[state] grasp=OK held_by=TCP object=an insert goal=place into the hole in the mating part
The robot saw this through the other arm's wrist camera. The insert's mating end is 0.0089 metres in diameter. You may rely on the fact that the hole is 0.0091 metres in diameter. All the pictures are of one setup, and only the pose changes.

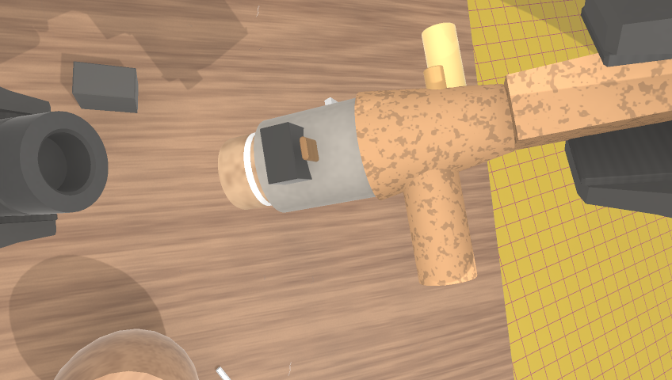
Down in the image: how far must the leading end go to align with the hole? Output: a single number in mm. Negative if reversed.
-3.8

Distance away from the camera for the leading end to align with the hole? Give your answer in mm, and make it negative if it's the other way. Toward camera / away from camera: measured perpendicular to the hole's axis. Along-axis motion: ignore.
4.4

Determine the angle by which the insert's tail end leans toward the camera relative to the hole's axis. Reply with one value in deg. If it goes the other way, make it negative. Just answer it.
0
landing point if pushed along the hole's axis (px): (46, 190)
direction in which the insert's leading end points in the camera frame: [-0.94, 0.17, 0.30]

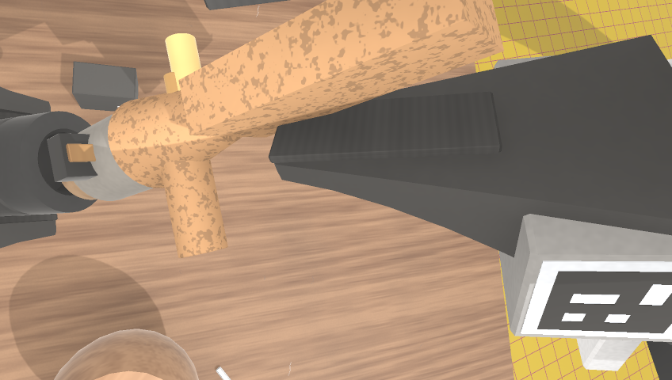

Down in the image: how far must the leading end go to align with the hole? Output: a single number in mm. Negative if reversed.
-1.8

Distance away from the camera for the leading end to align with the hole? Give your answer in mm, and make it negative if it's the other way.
-1.6

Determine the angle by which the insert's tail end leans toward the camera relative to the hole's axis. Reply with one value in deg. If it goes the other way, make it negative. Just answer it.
16
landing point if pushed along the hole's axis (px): (79, 172)
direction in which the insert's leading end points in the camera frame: [-0.81, 0.20, 0.54]

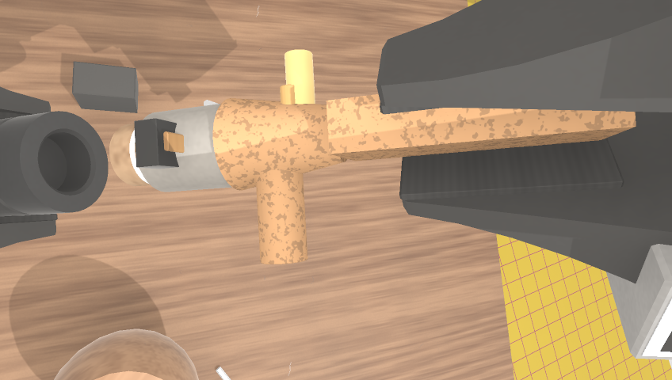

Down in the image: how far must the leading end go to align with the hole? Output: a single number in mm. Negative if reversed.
0.0

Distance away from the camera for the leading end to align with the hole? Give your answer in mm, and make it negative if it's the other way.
0.0

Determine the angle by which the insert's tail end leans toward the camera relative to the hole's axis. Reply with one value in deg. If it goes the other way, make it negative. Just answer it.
0
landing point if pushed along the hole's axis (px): (68, 162)
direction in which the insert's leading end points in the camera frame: [-0.96, 0.06, 0.29]

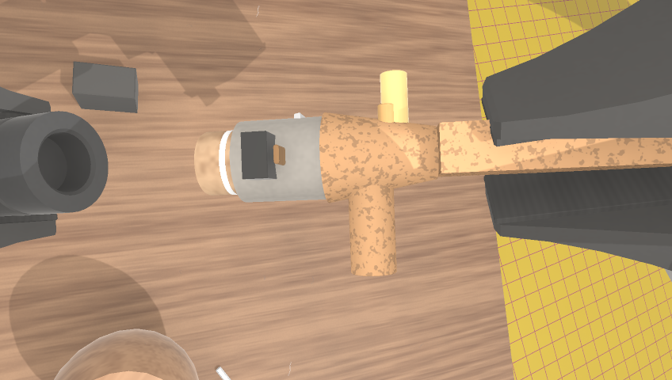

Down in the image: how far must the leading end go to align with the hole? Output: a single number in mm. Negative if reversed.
-2.2

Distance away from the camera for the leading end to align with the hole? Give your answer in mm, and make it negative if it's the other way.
-1.7

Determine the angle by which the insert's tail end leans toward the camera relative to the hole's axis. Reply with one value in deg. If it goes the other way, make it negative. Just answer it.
-8
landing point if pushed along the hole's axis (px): (80, 175)
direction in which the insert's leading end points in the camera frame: [-0.99, 0.04, 0.14]

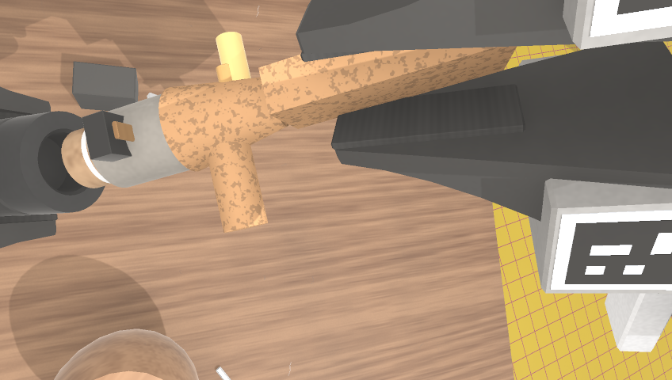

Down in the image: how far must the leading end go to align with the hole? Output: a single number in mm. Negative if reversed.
0.0

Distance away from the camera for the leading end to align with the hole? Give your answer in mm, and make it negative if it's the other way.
0.0

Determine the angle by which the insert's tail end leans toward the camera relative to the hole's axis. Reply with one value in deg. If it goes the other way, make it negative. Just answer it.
-6
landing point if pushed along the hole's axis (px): (68, 161)
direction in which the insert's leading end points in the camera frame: [-0.95, 0.24, 0.20]

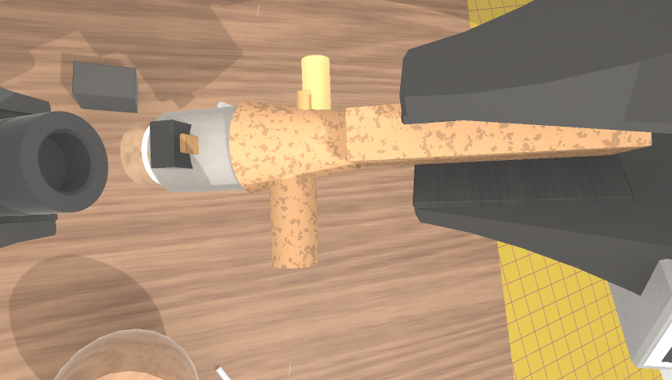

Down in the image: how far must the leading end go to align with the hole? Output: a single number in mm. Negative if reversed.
0.0

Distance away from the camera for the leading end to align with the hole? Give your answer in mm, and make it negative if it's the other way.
0.0

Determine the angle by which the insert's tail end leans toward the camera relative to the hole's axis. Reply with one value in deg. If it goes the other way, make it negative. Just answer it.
-1
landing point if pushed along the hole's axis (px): (68, 162)
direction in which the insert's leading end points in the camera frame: [-0.97, 0.03, 0.26]

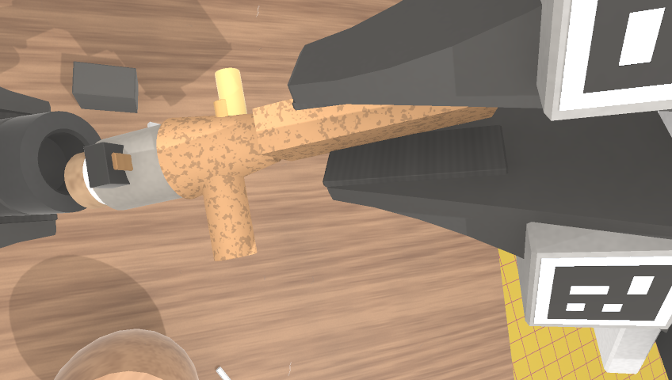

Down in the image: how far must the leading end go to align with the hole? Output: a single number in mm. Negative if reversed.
-3.2

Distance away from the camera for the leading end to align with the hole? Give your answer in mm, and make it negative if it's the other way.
-2.1

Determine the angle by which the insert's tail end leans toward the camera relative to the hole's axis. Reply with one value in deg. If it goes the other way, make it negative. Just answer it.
-4
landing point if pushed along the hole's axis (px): (83, 181)
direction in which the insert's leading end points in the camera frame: [-0.95, 0.19, 0.23]

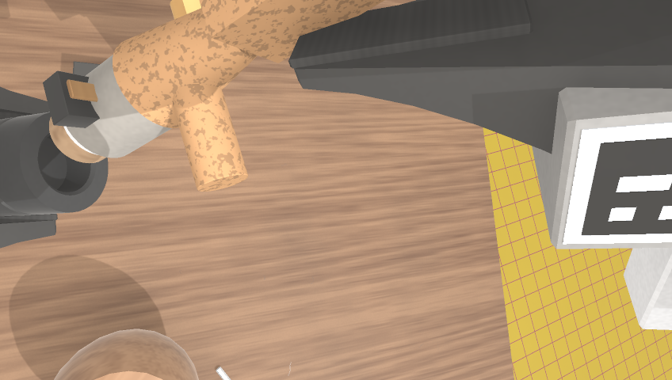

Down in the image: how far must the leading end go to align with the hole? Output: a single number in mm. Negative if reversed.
3.7

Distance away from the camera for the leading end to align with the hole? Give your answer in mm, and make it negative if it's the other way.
1.2

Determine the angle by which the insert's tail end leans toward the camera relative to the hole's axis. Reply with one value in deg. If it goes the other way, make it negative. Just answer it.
8
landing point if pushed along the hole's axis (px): (56, 138)
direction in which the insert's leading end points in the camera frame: [-0.83, 0.33, 0.44]
